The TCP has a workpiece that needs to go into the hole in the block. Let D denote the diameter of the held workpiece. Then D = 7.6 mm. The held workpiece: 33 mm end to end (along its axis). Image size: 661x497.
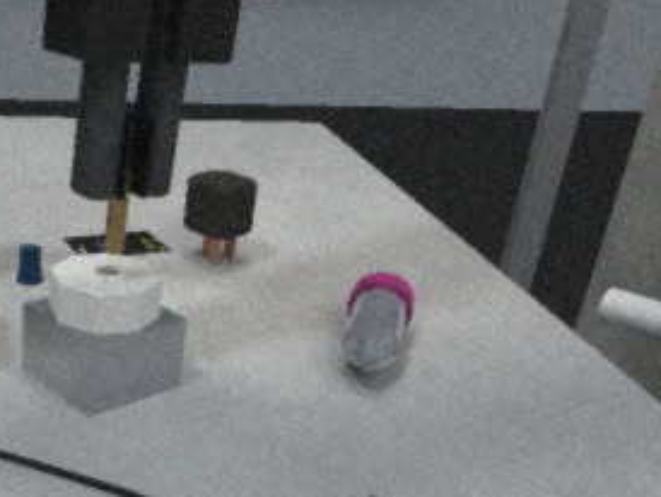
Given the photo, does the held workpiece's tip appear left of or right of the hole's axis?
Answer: right

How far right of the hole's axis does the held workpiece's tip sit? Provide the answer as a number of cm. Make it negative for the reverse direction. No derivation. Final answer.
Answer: +0.21

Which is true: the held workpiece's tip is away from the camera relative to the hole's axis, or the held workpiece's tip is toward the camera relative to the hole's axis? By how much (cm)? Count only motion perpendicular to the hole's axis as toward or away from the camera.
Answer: Unclear from this view: somewhere between 1.20 cm toward and 0.10 cm toward. A closer look or another angle would help.

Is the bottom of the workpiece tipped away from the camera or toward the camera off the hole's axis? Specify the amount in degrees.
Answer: Can't tell exactly from this view: somewhere between 18° toward and 12° away. A closer look or another angle would help.

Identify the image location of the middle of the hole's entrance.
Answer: [106, 270]

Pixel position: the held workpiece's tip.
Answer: [113, 252]

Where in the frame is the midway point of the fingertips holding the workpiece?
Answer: [119, 193]

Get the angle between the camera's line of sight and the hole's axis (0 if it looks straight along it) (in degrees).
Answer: 68

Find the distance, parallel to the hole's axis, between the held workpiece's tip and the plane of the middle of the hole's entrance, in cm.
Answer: 0.89 cm

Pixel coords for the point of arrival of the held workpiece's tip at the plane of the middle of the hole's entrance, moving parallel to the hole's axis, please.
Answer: [112, 273]

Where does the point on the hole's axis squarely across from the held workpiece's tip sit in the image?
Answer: [107, 249]

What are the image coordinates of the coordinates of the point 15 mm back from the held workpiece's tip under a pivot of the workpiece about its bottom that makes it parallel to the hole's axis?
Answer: [115, 214]
